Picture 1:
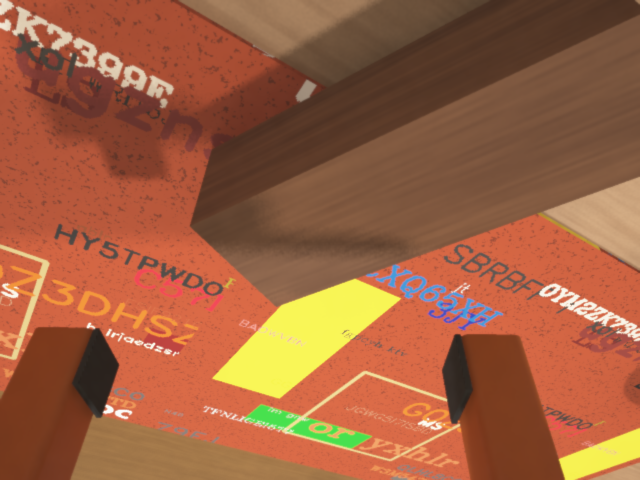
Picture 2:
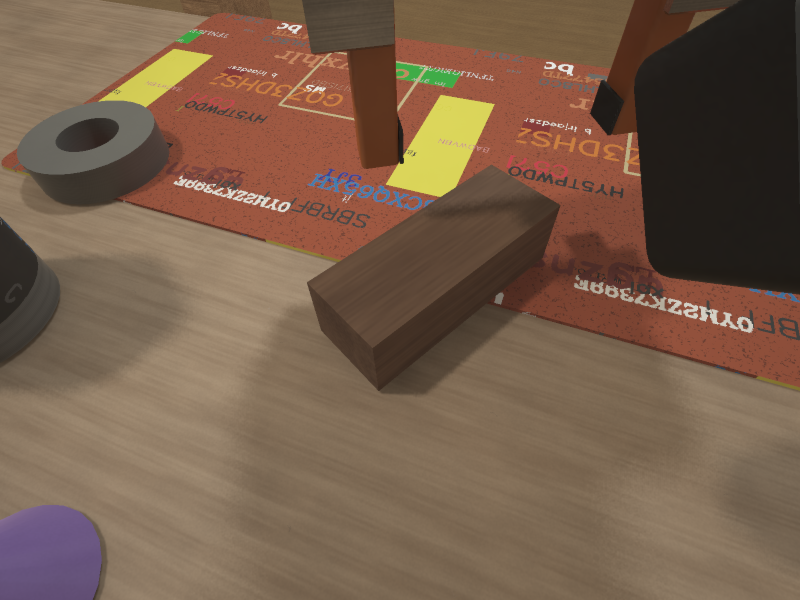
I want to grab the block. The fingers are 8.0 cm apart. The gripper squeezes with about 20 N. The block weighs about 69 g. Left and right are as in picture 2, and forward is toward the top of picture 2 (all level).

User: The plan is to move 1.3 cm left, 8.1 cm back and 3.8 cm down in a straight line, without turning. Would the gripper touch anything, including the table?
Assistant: Yes.
